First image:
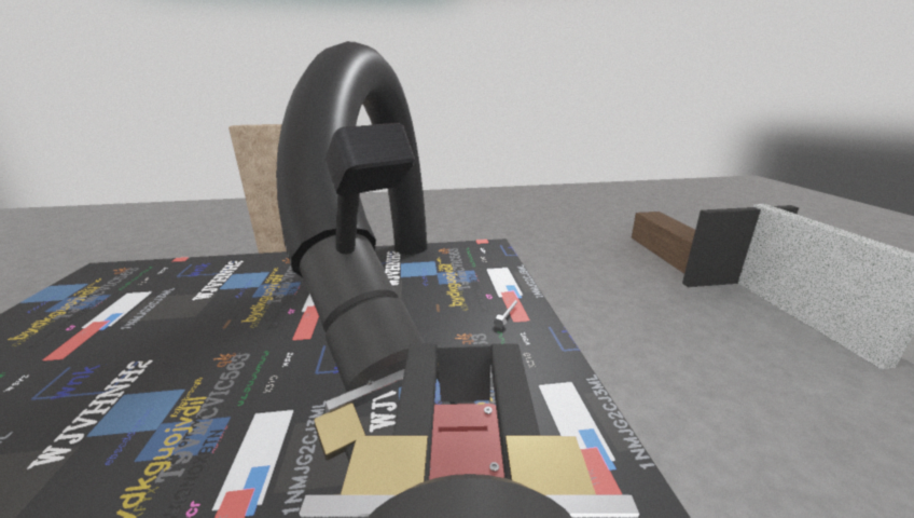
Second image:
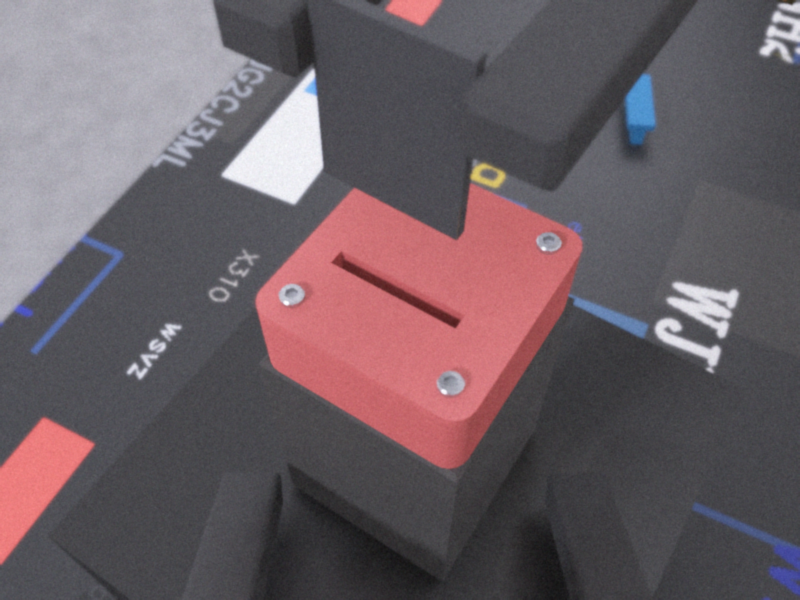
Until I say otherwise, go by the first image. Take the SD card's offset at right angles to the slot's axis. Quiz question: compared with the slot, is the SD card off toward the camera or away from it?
Toward it
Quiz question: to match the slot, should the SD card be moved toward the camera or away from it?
Away from it
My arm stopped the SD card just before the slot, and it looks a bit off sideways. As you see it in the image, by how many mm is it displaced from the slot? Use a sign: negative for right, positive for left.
-1.4 mm
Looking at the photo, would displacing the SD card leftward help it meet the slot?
Yes
